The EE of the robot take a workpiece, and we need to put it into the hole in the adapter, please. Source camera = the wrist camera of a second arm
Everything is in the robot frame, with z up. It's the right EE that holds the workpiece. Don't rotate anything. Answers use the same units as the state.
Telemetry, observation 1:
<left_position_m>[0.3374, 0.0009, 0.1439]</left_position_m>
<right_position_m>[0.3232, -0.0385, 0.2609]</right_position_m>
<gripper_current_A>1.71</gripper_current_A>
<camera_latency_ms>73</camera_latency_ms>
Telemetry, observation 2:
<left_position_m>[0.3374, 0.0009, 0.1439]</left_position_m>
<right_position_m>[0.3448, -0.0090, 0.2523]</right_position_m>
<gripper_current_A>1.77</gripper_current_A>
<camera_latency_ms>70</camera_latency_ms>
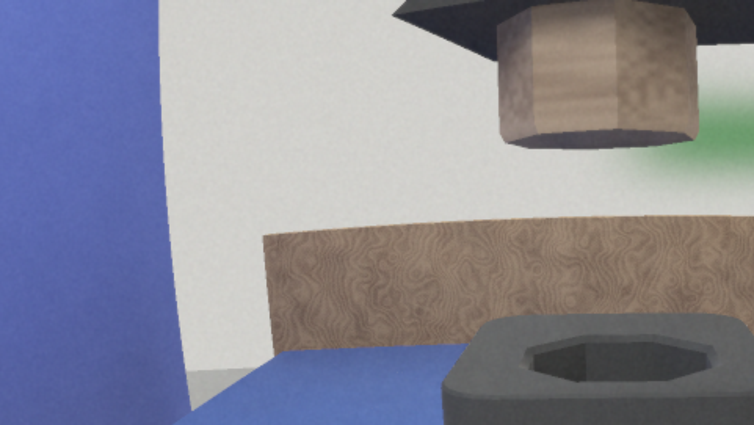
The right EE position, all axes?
[0.3448, -0.0090, 0.2523]
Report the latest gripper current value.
1.77 A
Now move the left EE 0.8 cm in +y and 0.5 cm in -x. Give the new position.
[0.3324, 0.0089, 0.1439]
